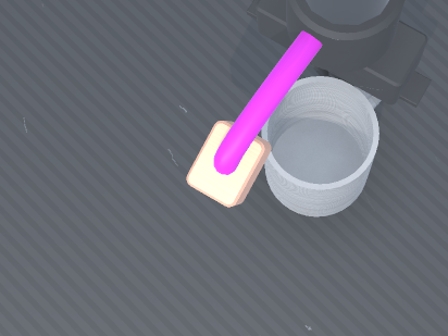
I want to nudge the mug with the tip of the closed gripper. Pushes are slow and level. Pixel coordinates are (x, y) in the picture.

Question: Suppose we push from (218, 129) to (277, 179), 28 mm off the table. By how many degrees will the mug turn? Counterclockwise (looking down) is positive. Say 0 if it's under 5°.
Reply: 34
